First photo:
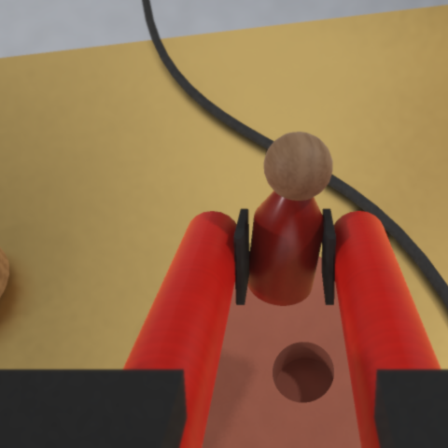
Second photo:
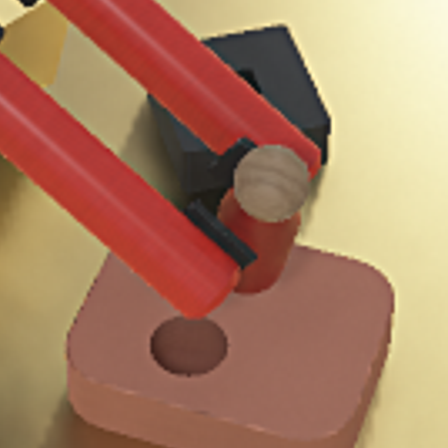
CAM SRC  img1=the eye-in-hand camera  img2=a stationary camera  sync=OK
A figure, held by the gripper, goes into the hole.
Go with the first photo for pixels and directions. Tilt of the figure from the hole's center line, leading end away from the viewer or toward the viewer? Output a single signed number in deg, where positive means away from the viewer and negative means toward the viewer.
-14
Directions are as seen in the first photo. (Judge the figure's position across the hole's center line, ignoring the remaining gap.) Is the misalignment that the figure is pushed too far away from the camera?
Yes
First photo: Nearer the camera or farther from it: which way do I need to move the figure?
Nearer the camera.
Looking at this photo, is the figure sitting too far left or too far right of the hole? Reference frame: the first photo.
It's sitting too far left.
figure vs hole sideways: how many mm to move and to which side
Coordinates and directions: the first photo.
3.0 mm, right
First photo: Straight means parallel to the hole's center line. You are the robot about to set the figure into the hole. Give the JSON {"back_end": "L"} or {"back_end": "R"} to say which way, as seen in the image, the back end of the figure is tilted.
{"back_end": "R"}
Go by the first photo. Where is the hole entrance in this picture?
x=303, y=371
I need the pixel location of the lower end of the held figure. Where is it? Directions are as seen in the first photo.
x=279, y=282
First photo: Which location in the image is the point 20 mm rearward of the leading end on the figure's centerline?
x=289, y=220
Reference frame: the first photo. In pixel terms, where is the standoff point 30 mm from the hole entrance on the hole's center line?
x=297, y=323
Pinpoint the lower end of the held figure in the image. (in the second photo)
x=244, y=258
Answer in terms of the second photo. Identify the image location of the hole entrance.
x=188, y=345
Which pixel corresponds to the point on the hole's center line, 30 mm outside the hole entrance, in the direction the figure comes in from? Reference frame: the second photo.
x=189, y=253
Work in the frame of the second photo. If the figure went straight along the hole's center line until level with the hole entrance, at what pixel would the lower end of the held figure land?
x=242, y=351
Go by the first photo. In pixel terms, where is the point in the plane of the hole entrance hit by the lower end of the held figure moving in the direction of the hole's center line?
x=287, y=334
